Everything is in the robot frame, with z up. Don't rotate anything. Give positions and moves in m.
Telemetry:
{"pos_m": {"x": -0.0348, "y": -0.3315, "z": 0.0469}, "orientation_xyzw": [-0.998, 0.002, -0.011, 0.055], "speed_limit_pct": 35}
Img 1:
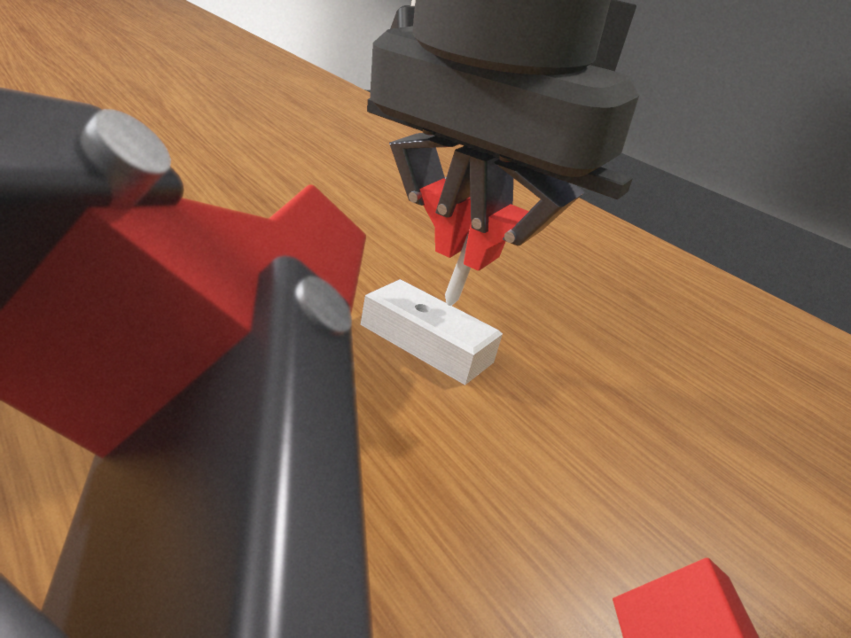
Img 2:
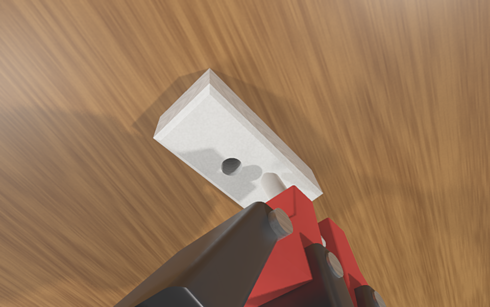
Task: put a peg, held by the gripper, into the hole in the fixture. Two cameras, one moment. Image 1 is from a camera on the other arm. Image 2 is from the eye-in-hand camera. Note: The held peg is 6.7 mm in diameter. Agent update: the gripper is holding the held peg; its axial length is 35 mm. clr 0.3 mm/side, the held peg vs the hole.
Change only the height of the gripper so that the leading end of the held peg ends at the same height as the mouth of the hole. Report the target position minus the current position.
{"x": 0.0000, "y": 0.0000, "z": -0.0037}
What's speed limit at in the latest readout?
35%
